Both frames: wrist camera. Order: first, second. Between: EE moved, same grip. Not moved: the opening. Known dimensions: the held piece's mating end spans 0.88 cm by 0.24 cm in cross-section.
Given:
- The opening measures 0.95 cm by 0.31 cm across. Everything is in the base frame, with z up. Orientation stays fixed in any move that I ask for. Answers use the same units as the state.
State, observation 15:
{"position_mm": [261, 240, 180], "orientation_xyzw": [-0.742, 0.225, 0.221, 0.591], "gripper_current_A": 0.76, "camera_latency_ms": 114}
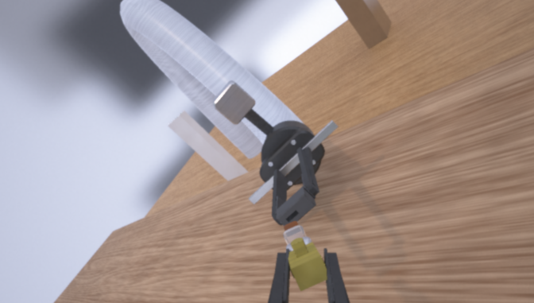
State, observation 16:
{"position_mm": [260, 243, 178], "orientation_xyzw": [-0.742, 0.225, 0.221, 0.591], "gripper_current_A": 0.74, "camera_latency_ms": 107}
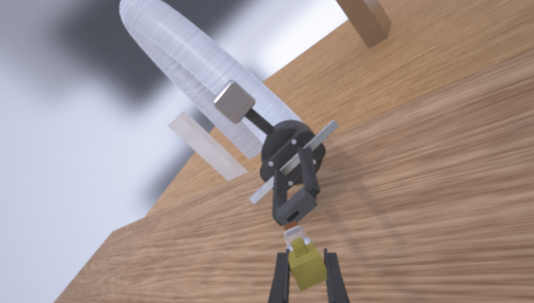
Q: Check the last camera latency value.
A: 107 ms
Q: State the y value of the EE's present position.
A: 243 mm
